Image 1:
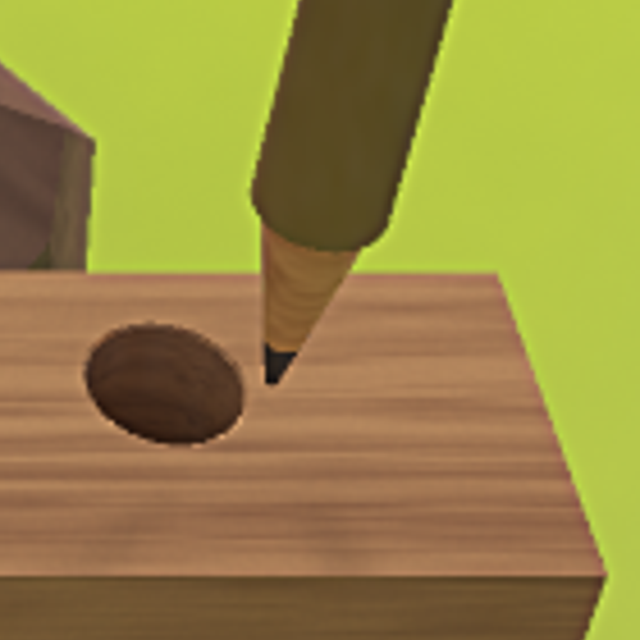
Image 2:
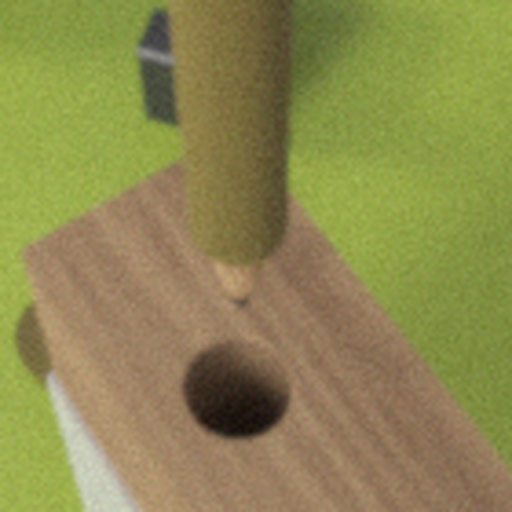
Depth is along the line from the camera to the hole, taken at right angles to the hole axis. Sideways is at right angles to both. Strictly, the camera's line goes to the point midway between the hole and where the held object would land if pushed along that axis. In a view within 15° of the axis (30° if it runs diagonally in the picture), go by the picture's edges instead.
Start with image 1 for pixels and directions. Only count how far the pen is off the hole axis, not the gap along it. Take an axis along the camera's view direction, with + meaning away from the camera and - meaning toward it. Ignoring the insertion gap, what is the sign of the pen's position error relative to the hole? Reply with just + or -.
-
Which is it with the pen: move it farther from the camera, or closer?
Move it farther from the camera, 2.0 mm.
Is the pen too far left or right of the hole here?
right
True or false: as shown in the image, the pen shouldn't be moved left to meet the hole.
False
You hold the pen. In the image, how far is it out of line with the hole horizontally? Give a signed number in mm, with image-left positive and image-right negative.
-7.9 mm
